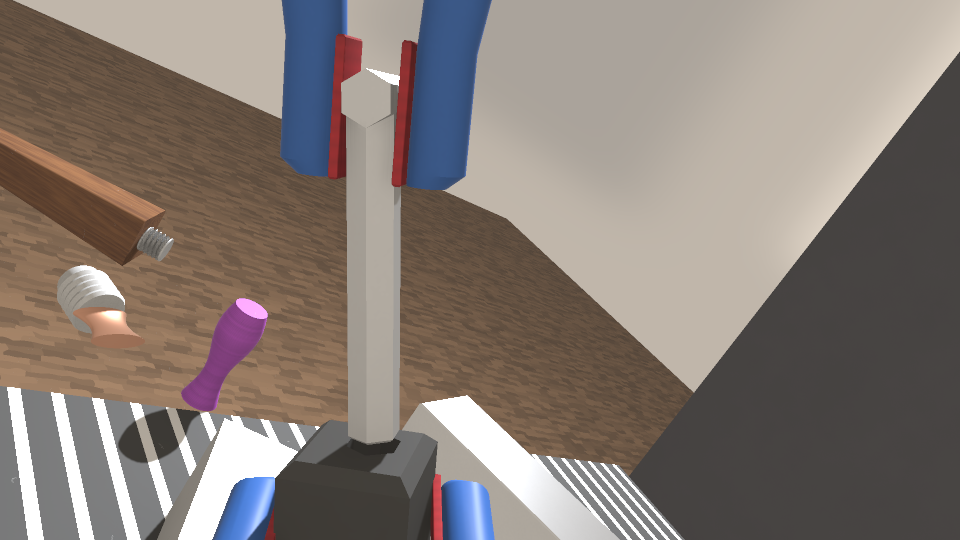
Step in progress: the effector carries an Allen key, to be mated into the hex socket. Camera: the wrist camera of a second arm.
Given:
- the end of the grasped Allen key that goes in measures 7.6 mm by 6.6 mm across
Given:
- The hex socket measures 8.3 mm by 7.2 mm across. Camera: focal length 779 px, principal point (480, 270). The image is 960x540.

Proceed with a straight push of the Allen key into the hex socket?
Not yet. Swing the Allen key's rear end 3° right, pivoting on its tip. Then slide it straight in.
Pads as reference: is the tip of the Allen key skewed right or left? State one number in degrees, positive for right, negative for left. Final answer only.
5
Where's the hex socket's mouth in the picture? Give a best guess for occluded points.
(373, 443)
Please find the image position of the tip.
(374, 435)
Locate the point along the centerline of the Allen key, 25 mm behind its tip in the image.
(374, 267)
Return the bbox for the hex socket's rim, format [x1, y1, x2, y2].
[346, 432, 400, 455]
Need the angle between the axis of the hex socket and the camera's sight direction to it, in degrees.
65
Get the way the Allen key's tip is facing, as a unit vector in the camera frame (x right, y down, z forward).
[-0.03, 0.98, 0.19]
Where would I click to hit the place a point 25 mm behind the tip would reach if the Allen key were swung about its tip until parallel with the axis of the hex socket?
(384, 268)
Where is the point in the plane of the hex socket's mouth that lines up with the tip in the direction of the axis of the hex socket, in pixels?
(373, 445)
